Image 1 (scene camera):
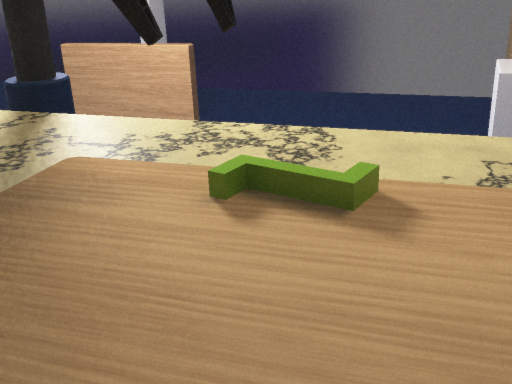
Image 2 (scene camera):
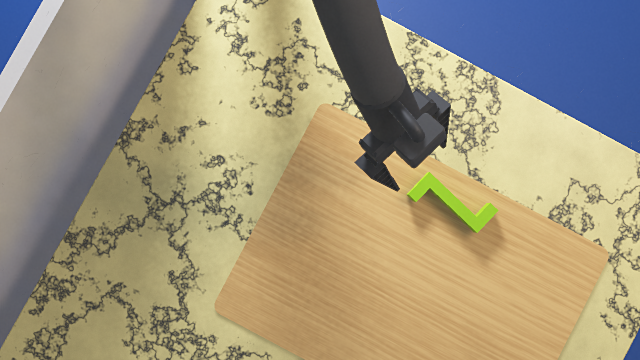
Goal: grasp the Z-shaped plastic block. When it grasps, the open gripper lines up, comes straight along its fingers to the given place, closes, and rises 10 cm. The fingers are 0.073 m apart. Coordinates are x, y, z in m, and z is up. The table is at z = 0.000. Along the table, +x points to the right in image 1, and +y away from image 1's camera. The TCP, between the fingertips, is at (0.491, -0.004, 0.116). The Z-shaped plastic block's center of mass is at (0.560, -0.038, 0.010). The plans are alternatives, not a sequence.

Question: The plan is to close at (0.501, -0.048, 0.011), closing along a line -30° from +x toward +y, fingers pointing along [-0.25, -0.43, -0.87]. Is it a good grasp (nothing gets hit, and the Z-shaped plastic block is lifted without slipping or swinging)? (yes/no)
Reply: yes

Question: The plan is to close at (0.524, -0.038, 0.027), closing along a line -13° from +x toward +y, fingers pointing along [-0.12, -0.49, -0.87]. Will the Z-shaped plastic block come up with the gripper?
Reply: No

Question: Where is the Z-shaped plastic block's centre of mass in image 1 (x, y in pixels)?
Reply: (293, 180)

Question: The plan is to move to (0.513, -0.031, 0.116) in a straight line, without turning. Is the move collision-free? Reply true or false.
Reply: true

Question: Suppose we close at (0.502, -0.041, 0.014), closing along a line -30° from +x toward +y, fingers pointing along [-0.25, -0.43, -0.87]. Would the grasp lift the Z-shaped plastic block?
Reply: Yes.

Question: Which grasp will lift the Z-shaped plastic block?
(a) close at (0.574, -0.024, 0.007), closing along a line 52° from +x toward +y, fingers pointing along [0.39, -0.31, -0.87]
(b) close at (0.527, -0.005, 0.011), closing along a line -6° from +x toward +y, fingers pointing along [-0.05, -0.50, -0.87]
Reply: (a)
